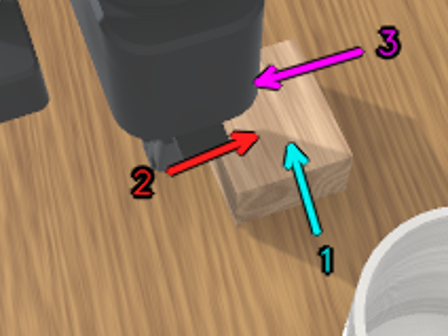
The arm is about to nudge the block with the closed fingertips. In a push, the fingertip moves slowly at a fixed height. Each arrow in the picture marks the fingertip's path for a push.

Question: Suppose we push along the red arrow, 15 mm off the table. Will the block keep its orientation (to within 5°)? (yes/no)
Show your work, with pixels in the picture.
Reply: The push goes from [170, 171] to [252, 137].
In the picture, it goes mostly right.
The center of mass is at [265, 130].
The push's line passes through the center of mass.
Pushing right, through the center of mass, slides it with almost no turn.
Answer: yes
